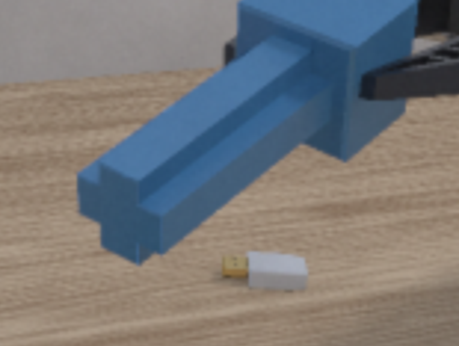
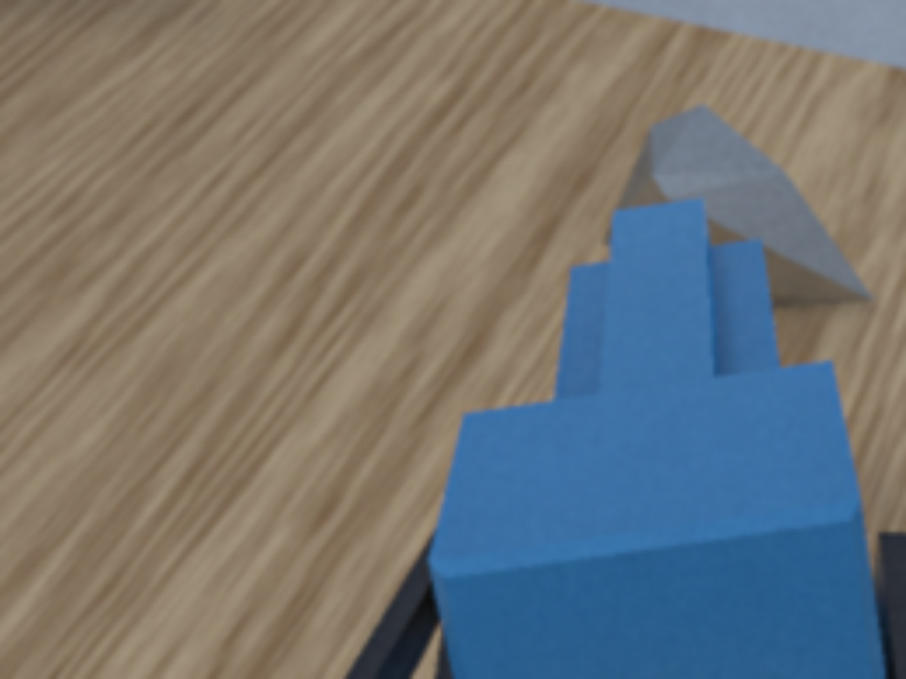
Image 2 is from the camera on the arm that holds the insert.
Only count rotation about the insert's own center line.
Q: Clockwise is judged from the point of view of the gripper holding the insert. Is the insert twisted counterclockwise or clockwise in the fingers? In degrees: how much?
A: counterclockwise, 10 deg

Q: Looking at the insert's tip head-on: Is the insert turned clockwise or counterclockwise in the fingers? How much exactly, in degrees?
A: clockwise, 10 deg

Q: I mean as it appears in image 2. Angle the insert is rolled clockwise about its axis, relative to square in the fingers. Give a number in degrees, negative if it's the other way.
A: -10

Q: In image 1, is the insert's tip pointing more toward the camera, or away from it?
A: toward

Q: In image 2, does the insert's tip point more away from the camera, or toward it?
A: away
